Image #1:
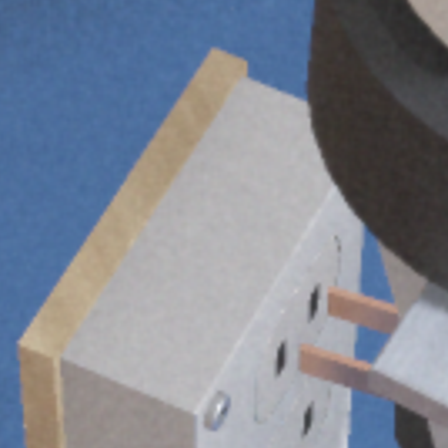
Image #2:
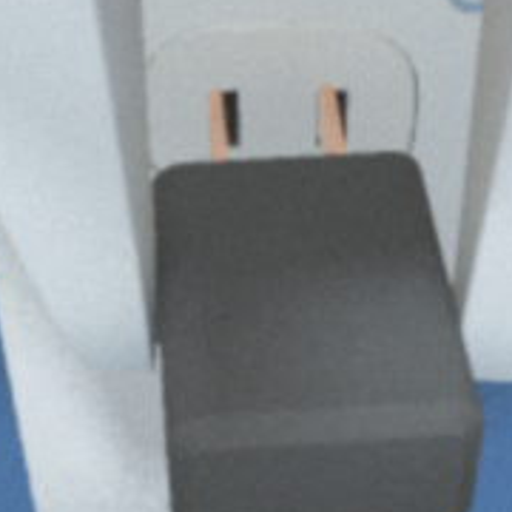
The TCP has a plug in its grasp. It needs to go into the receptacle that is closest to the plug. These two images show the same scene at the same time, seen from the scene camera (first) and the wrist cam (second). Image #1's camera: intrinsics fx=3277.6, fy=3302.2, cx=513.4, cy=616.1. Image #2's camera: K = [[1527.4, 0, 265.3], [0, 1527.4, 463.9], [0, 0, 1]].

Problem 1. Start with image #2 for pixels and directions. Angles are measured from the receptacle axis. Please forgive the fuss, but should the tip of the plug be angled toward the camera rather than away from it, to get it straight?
Yes

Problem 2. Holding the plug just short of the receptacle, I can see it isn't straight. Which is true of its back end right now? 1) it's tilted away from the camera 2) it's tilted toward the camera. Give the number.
2

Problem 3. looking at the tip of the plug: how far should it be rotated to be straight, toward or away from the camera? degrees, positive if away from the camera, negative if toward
-3°

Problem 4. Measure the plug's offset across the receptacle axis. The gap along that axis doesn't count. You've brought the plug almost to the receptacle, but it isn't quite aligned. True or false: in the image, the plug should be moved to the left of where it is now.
False

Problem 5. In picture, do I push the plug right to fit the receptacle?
Yes

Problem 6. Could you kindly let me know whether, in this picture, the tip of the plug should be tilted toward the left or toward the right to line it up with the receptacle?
The tip should be tilted toward the right.

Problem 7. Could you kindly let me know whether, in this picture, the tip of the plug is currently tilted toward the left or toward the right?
The tip is tilted toward the left.

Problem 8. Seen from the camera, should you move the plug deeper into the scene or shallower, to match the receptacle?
Deeper

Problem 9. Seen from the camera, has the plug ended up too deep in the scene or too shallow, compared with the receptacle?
Too shallow

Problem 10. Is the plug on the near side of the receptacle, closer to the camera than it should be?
Yes
